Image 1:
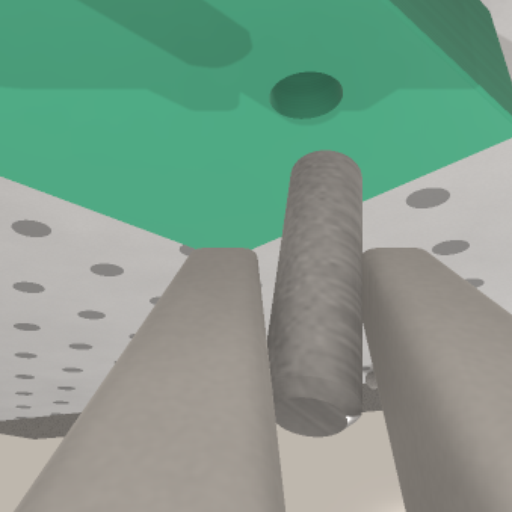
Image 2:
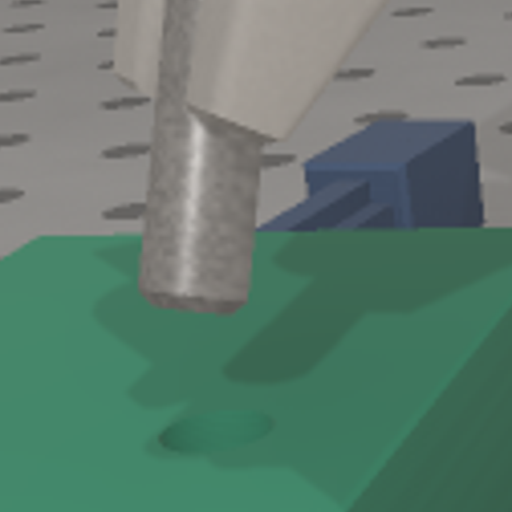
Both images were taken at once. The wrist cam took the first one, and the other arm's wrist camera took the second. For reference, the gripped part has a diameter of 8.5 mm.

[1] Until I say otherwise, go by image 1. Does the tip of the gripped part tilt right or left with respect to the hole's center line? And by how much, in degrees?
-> 6 degrees right
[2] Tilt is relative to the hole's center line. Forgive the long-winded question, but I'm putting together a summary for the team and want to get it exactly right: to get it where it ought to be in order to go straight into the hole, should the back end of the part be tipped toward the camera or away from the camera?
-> Away
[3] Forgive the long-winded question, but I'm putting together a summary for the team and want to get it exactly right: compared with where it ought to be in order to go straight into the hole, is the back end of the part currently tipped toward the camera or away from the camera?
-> Toward
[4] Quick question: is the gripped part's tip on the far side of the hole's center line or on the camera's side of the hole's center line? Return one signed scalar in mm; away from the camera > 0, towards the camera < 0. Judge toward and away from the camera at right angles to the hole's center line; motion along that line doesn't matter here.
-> 1.3
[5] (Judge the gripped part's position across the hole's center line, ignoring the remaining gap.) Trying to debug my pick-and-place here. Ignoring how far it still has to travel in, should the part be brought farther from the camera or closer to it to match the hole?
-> Closer
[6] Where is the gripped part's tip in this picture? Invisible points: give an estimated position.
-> [326, 172]
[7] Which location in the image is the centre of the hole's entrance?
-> [305, 96]
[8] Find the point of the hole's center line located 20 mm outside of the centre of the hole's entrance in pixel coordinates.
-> [317, 235]
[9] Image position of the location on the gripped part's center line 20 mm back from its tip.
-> [317, 301]
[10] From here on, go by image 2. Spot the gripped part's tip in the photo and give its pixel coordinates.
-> [191, 310]
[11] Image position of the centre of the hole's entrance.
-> [216, 430]
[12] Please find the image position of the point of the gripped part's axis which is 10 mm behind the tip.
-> [203, 183]
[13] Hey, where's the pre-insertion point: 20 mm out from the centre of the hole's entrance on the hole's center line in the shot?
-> [177, 193]
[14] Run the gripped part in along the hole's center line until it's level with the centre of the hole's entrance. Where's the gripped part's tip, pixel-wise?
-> [213, 440]
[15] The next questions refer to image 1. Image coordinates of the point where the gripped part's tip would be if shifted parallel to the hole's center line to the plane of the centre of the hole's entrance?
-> [319, 101]
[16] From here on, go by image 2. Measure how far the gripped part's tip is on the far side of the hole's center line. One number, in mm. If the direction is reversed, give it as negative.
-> -2.1
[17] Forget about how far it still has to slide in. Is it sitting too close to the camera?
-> Yes
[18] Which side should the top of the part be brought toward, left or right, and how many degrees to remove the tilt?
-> Left, 15°
